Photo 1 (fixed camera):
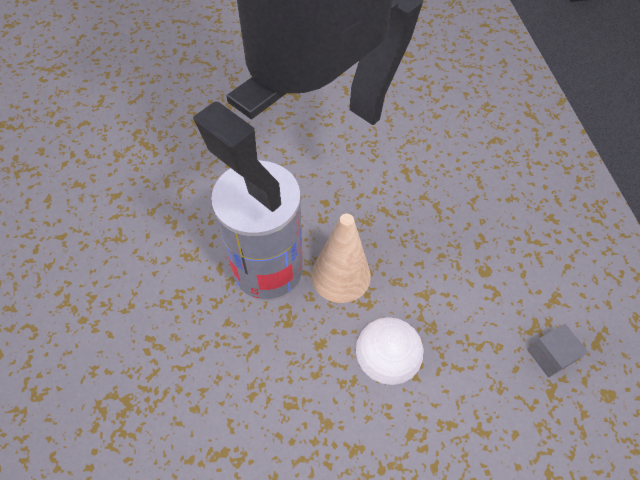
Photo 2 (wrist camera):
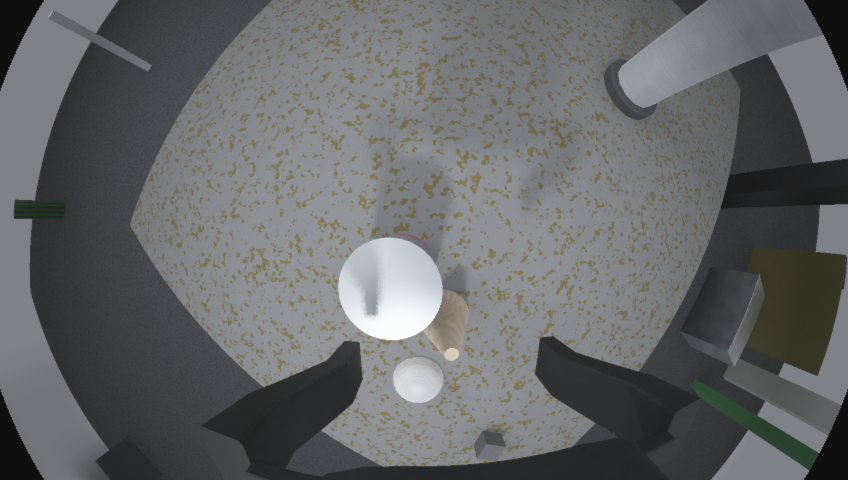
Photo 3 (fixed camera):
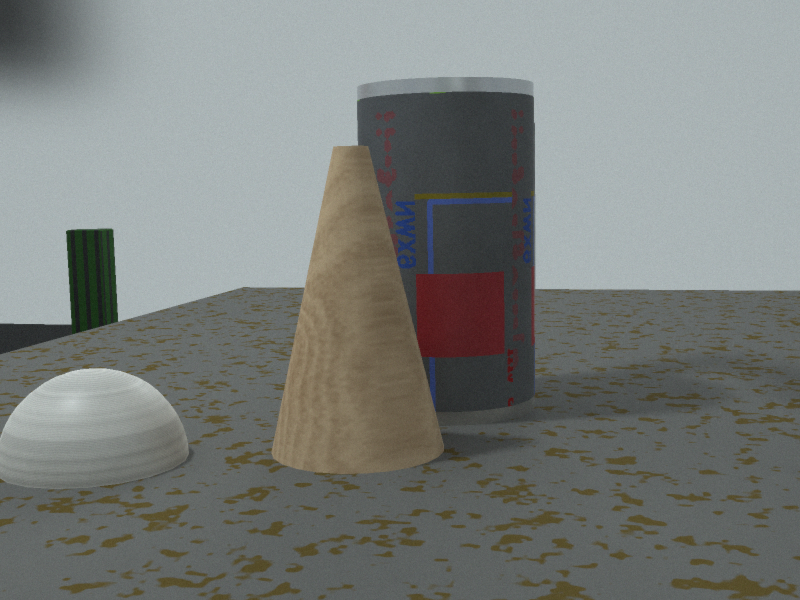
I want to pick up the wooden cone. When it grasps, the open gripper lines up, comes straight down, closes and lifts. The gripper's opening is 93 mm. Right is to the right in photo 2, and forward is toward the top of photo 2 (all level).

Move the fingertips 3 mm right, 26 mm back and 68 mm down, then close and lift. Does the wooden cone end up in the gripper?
Yes.
